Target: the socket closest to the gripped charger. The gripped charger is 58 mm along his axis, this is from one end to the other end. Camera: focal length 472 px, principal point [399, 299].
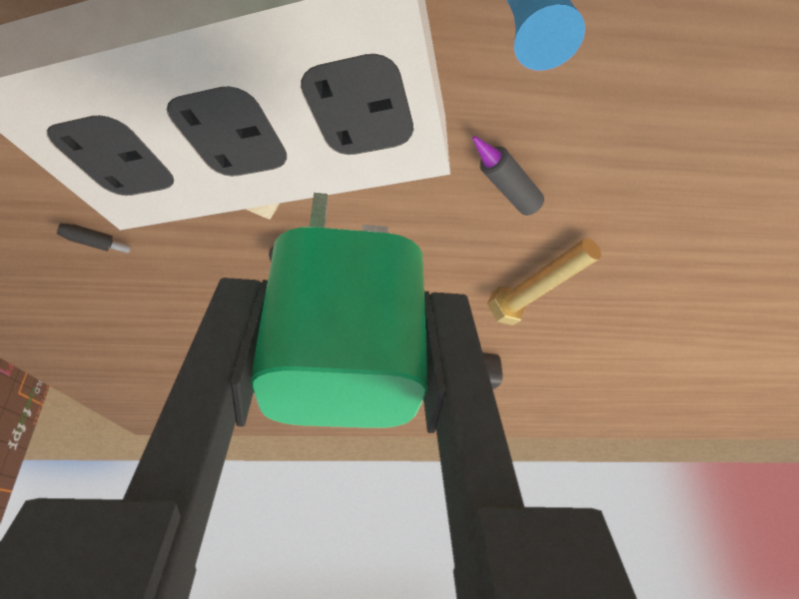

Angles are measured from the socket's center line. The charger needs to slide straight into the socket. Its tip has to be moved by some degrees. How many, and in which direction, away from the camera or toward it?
3 degrees, toward the camera.
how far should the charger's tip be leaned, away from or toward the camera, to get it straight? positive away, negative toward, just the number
-3°
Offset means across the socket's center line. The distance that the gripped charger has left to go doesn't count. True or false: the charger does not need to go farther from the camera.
True
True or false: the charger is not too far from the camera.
False
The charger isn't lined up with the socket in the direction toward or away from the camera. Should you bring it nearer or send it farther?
Nearer
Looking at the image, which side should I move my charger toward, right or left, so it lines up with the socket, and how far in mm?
Right, 1.2 mm
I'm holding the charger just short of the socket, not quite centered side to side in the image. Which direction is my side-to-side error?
Leftward.
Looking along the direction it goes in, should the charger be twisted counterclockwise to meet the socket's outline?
Yes.
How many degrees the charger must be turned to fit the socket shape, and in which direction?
20° counterclockwise
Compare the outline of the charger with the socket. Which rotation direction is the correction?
Counterclockwise
